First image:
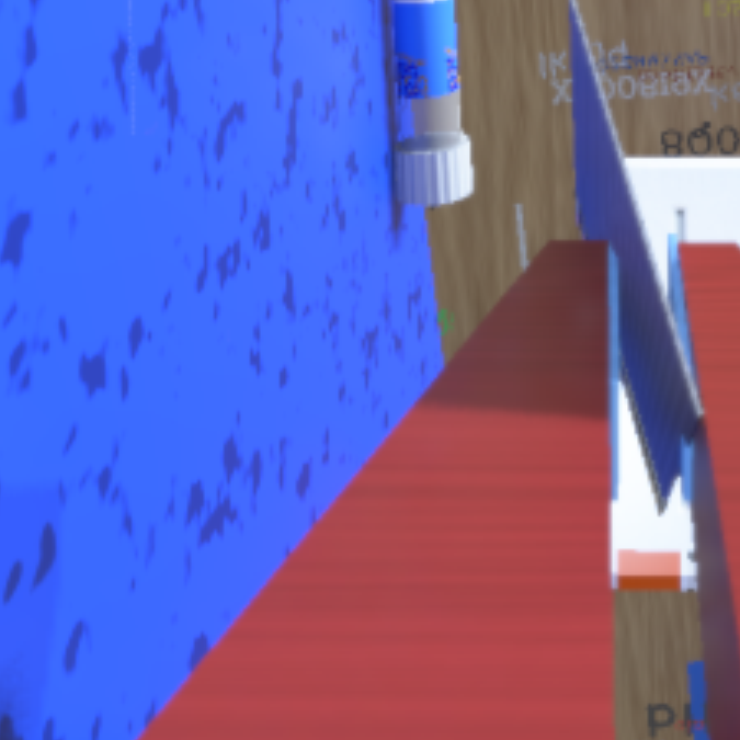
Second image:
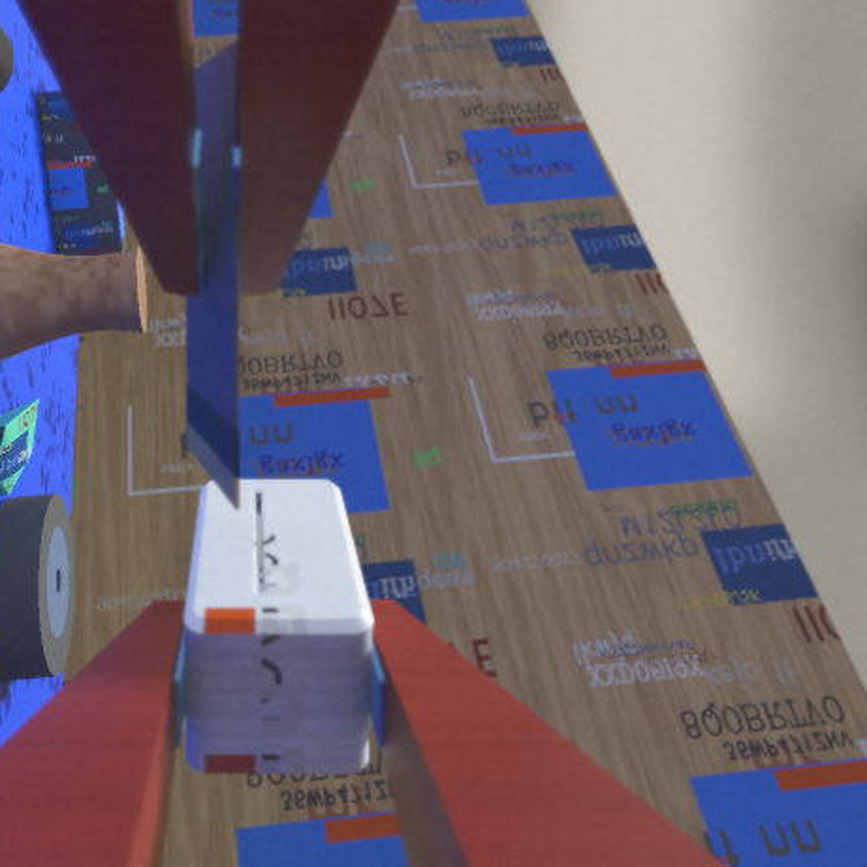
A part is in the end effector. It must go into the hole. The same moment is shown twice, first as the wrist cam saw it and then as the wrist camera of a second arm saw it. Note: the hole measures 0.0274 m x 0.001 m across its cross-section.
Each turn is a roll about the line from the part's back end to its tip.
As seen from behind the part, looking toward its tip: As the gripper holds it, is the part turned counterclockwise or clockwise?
Counterclockwise
